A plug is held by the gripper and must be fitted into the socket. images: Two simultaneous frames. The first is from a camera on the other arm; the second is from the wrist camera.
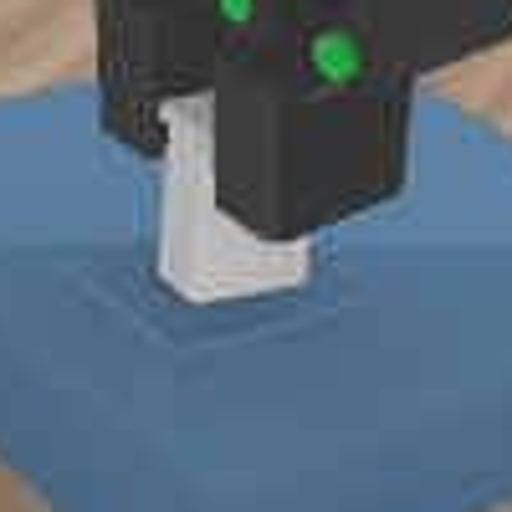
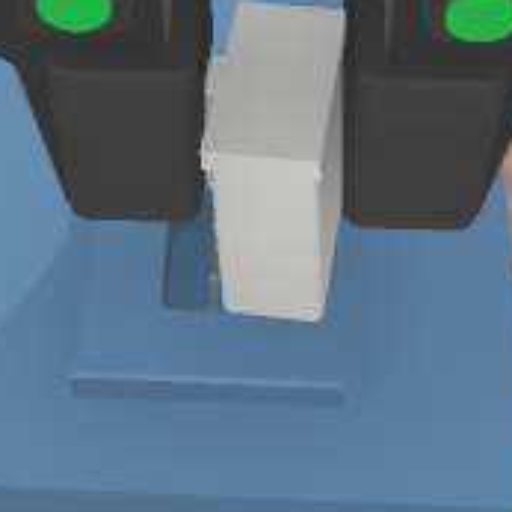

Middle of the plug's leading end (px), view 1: [231, 279]
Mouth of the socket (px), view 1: [218, 277]
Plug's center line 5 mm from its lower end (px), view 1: [235, 238]
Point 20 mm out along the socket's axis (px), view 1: [240, 122]
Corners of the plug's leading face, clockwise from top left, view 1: [155, 274], [268, 252], [308, 284], [192, 306]
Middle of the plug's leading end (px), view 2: [285, 248]
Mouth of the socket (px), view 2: [215, 241]
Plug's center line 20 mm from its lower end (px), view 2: [277, 86]
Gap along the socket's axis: 4 mm
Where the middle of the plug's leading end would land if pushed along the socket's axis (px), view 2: [283, 276]
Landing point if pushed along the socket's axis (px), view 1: [227, 309]

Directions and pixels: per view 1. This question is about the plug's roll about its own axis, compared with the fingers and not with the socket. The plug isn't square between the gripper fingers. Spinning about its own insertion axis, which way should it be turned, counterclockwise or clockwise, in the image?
counterclockwise

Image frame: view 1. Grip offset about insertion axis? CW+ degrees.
+8.0°

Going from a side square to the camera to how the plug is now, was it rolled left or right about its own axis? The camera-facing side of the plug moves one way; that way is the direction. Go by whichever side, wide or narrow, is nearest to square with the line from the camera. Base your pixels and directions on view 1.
Right

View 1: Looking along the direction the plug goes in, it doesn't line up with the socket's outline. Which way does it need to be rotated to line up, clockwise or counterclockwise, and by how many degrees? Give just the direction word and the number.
counterclockwise 8.0

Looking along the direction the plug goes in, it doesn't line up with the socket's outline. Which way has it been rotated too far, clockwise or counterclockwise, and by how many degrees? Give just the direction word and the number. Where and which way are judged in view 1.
clockwise 8.0

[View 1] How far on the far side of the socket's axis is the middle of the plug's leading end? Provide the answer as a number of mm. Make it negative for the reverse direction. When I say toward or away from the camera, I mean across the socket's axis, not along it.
-7

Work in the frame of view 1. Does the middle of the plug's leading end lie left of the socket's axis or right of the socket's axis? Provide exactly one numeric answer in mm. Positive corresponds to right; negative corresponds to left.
2

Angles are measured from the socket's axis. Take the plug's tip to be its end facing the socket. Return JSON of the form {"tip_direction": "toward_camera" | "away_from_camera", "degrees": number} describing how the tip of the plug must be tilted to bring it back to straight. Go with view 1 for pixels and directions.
{"tip_direction": "away_from_camera", "degrees": 2.7}

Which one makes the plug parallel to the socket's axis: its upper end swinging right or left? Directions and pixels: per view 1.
Right

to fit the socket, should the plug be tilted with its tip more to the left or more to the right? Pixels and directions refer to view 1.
left
